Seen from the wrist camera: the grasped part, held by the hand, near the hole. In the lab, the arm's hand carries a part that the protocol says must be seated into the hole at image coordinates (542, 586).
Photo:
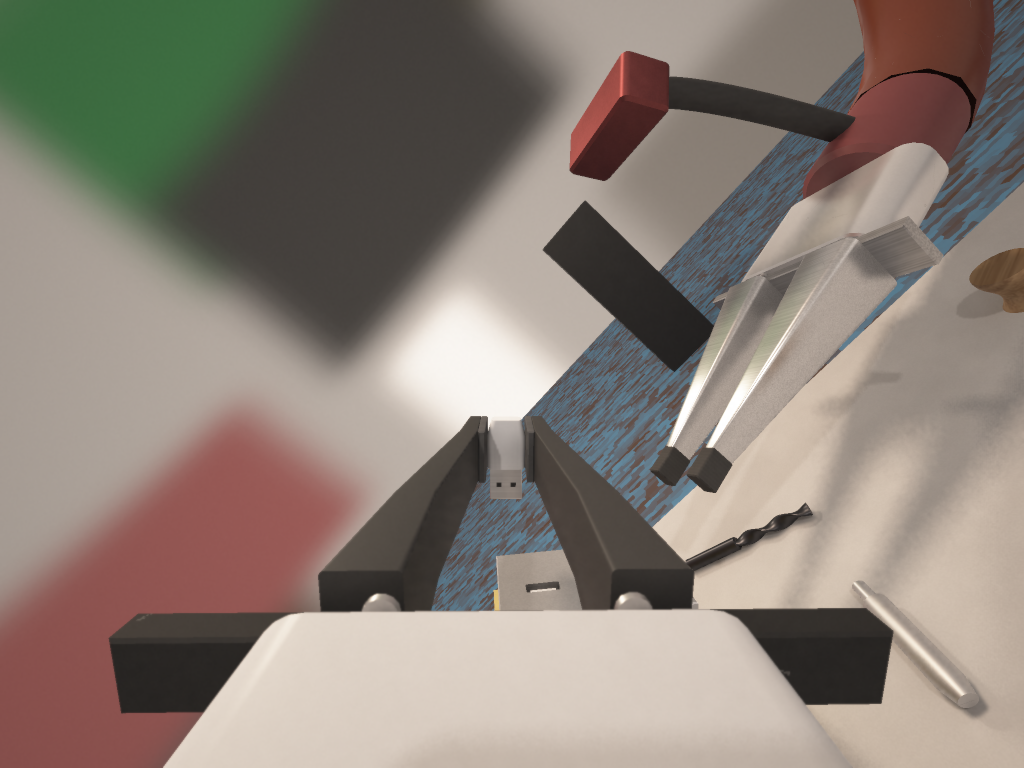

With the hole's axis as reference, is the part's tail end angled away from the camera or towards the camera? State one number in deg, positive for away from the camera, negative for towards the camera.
0
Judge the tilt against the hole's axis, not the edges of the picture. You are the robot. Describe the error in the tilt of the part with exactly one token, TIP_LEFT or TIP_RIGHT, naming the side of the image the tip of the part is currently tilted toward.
TIP_LEFT
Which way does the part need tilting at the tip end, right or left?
Right
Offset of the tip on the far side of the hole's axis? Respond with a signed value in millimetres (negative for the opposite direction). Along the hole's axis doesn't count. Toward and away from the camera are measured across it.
9.2
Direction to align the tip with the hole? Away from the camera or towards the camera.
Towards
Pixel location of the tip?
(506, 496)
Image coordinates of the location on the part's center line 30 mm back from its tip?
(506, 420)
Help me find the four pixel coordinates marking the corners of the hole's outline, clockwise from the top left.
(525, 584), (558, 581), (560, 589), (526, 592)
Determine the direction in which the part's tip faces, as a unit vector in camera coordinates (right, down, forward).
[-0.01, 0.98, 0.17]
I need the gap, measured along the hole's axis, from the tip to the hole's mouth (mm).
32.7 mm
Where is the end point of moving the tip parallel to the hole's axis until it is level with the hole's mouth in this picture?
(511, 574)
